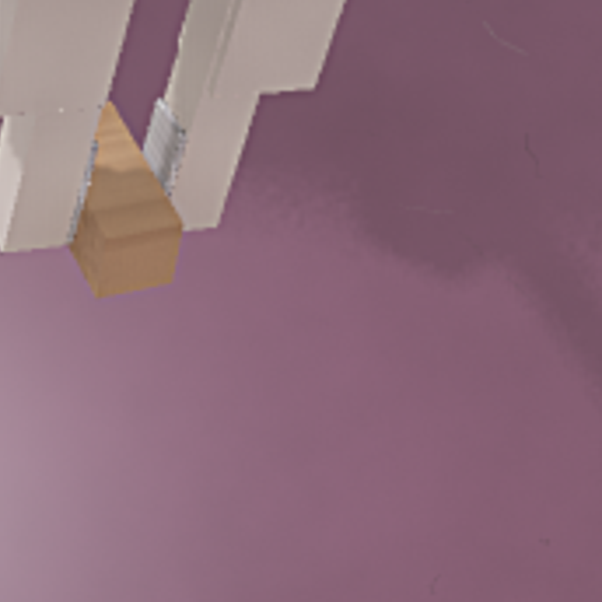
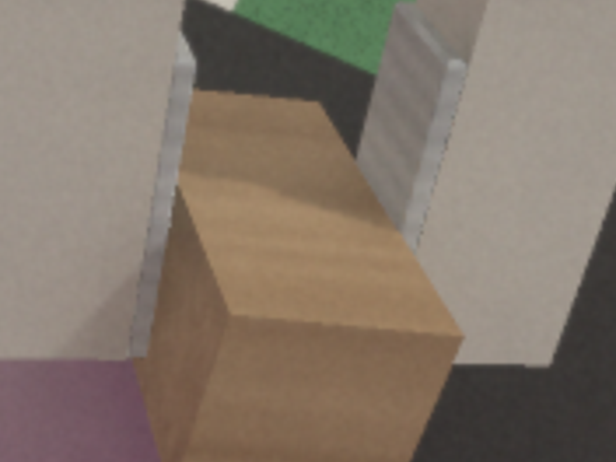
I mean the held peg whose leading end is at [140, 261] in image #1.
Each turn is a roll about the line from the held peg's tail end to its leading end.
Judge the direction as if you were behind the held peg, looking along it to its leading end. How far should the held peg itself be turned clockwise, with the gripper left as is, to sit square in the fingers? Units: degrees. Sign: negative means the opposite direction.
-6

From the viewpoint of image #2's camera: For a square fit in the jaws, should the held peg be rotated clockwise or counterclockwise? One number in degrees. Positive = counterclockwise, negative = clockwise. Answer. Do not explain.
6

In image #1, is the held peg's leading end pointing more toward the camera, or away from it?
Toward

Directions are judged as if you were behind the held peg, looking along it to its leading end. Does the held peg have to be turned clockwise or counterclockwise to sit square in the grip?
Counterclockwise
